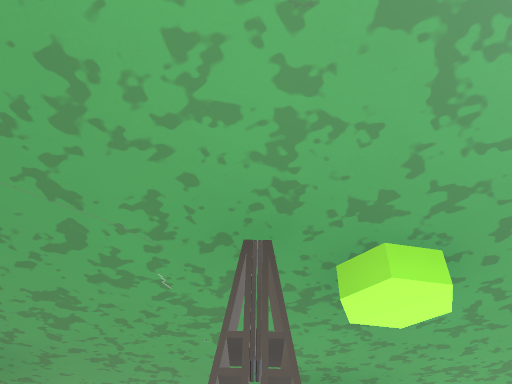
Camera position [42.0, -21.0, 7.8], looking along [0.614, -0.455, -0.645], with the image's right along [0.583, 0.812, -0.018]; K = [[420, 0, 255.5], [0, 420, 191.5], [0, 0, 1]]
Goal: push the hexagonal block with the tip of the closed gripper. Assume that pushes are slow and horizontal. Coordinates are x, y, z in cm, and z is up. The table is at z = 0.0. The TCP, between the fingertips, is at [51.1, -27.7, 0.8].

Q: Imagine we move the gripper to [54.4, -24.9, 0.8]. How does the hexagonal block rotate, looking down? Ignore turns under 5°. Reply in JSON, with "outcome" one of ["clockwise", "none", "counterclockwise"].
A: {"outcome": "clockwise"}
